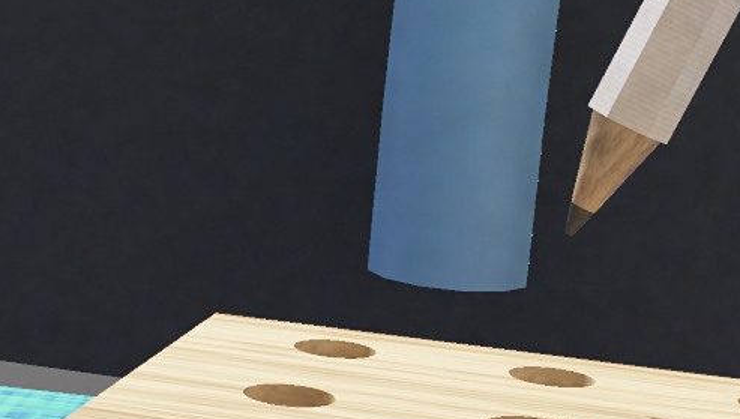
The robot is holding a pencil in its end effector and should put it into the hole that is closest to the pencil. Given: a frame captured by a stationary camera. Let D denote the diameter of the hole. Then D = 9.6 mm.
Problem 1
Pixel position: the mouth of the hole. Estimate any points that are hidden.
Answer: [551, 376]
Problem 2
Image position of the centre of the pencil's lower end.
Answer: [568, 233]
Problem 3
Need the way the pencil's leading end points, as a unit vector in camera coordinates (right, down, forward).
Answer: [-0.42, 0.88, 0.22]
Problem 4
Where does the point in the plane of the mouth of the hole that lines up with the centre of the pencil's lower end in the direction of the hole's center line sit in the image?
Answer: [553, 382]
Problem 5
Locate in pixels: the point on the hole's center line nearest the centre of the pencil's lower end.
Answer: [566, 230]
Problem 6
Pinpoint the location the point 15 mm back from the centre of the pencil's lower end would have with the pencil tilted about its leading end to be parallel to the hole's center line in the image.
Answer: [582, 96]
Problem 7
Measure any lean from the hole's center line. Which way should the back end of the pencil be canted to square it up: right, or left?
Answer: It should be canted left.
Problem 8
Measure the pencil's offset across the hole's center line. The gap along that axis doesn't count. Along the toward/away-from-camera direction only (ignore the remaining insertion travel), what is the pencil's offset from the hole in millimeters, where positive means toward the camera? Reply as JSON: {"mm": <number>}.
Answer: {"mm": 2.6}
